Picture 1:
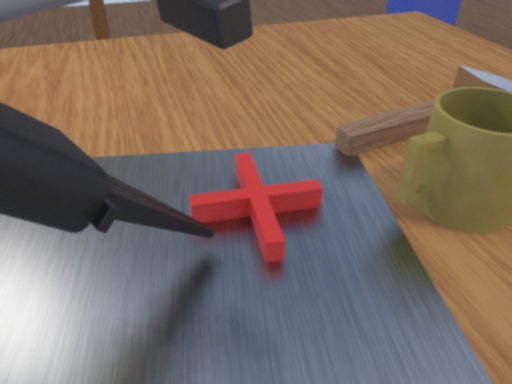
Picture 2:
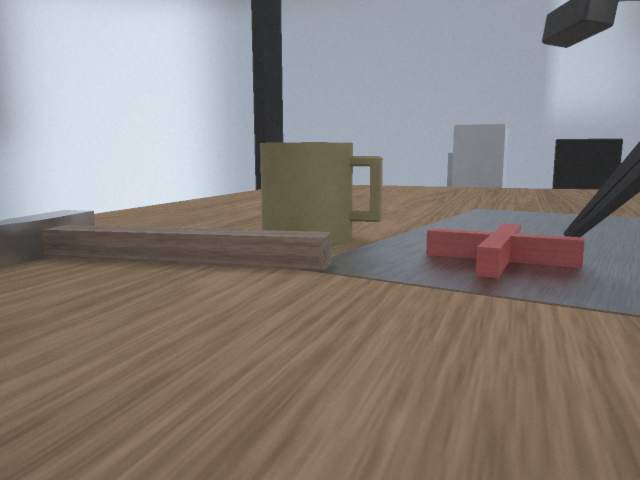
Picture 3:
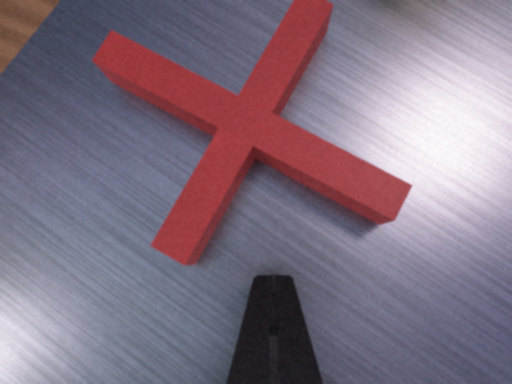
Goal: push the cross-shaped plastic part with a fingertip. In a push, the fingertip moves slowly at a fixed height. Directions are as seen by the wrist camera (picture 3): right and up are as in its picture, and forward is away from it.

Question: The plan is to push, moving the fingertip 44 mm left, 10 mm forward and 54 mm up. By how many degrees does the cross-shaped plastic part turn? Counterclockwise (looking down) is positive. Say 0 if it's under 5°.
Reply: -37
